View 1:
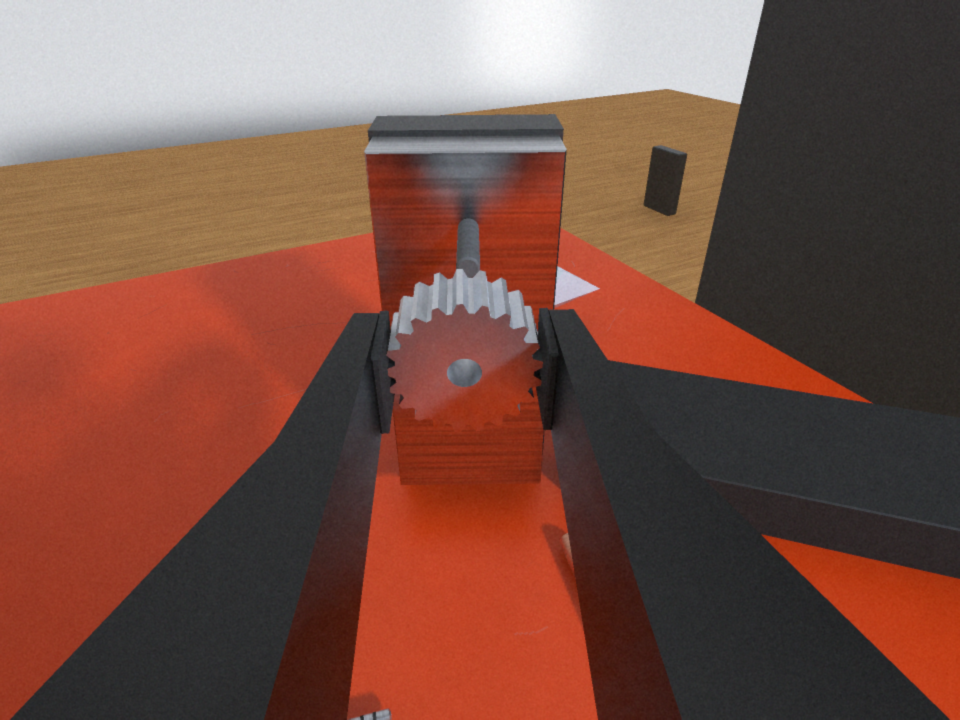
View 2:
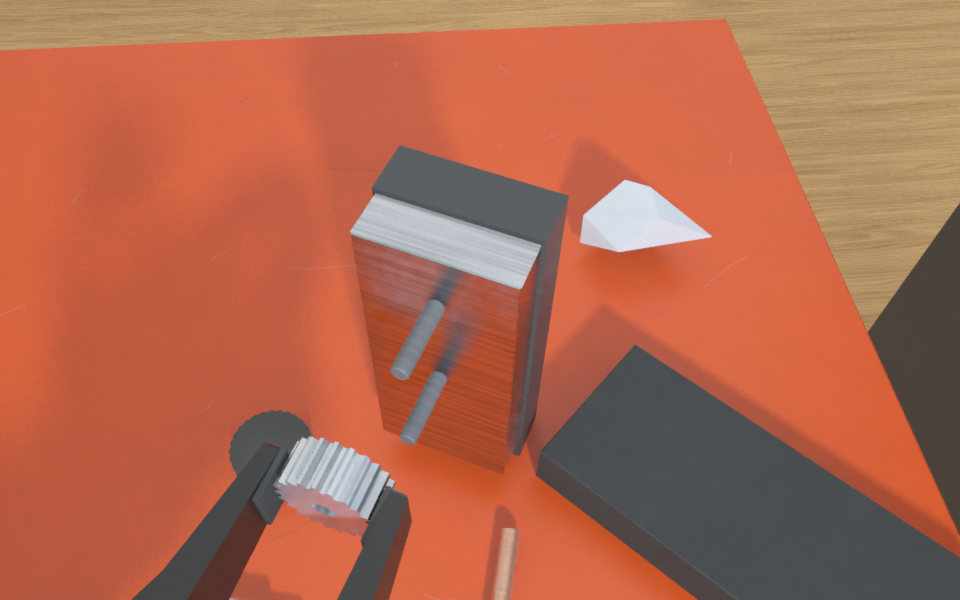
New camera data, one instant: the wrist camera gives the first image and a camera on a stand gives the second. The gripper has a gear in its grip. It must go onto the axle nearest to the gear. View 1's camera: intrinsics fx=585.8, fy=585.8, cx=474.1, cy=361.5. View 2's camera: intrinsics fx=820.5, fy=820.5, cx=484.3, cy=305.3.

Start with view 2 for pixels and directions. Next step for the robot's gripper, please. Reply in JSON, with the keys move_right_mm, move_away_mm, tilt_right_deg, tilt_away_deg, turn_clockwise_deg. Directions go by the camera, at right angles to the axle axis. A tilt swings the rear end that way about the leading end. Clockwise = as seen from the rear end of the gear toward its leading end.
{"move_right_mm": 0.8, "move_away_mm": -0.1, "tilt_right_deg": -1, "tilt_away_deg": -1, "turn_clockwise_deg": 0}
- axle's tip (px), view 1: [468, 268]
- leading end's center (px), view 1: [463, 334]
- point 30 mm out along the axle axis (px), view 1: [467, 330]
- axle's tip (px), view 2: [398, 374]
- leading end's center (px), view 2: [346, 466]
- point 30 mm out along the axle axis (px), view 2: [352, 461]
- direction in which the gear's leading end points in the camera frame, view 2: [0.35, -0.77, 0.53]
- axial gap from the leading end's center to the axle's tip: 0.0320 m
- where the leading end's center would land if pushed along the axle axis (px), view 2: [396, 373]
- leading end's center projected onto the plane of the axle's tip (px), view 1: [464, 268]
